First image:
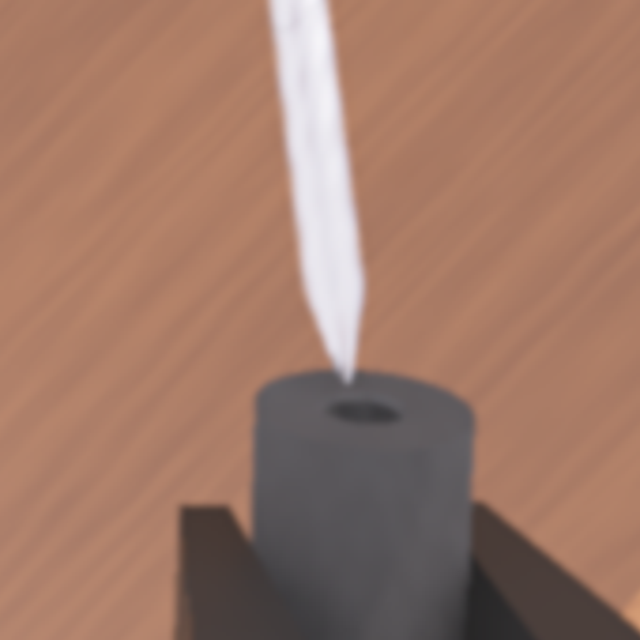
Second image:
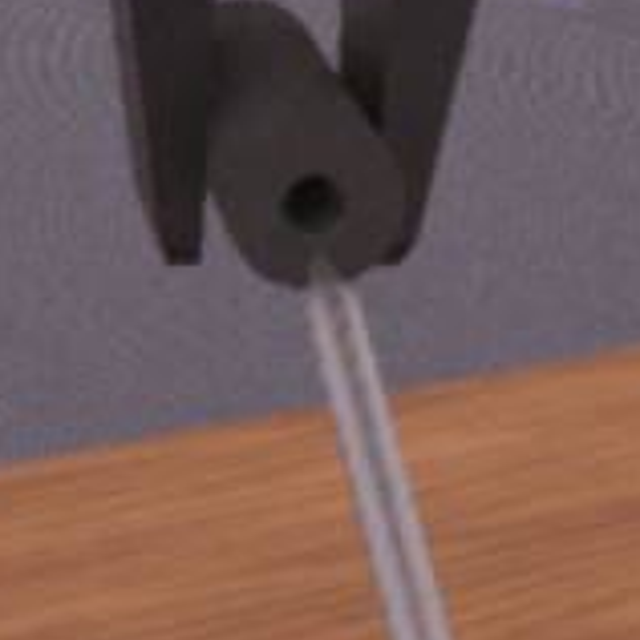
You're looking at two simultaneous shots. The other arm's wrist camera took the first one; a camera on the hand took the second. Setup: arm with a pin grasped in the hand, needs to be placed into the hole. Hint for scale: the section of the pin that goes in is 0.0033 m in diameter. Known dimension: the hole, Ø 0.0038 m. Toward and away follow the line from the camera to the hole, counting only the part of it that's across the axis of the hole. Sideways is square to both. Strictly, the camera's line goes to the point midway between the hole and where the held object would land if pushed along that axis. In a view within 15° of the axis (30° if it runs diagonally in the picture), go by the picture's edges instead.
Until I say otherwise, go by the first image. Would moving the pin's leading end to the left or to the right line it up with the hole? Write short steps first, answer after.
Tip at (345, 382), hole at (363, 407)
Gap along the axis ≈ 0.3 mm
Pushed straight in, it lands at (345, 386)
Its miss has a component of 19.3 px to the left
Scale that way ≈ 19.63 px/mm
Offset = 19.3 / 19.63 = 1.0 mm
So: right
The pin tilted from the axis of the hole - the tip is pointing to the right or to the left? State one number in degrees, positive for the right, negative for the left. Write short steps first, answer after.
Tip at (345, 382)
20 mm back along its center line: (299, 17)
If it were straight, that would be at (360, 17)
The difference has a component of 62.7 px to the left
At about 19.24 px/mm, that's 62.7 / 19.24 = 3.3 mm
Its back end leans asin(3.3 / 20) = 9° that way, so its tip points to the right
So: 9
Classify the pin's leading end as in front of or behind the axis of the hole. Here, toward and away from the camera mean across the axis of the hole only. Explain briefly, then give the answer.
The first image: tip at (345, 382), hole at (363, 407)
The second image: tip at (316, 252), hole at (315, 207)
Let g be the gap along the axis, d the offset away from the first image's camera, and s the offset to the right in the first image
s ≈ -1.0 mm
In the first image it looks 1.2 mm out along the axis: 0.93 g + 0.36 d = 1.2
In the second image it looks -1.3 mm across the axis (right is positive): -0.71 d - 0.71 s = -1.3
Solving: g = 0.2 mm, d = 2.8 mm
So: behind
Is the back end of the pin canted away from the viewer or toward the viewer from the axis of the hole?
away
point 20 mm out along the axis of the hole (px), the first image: (379, 35)
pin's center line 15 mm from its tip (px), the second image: (365, 438)
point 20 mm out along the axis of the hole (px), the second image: (383, 331)
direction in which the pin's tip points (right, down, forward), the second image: [-0.06, -0.70, 0.71]
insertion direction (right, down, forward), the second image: [-0.01, -0.32, 0.95]
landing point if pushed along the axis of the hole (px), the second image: (315, 250)
